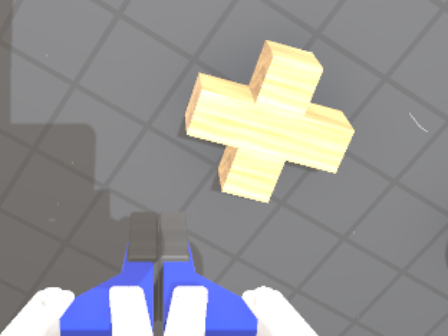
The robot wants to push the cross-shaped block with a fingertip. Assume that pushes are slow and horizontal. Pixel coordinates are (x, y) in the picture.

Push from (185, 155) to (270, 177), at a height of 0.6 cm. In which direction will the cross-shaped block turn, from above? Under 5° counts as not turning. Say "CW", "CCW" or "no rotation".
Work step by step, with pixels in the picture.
In the picture, it goes mostly right.
The center of mass is at (266, 122). Projected to the push's height, it's at (265, 118).
The push's line passes below the center of mass.
Pushing right, below the center of mass, turns it counterclockwise.
Answer: CCW
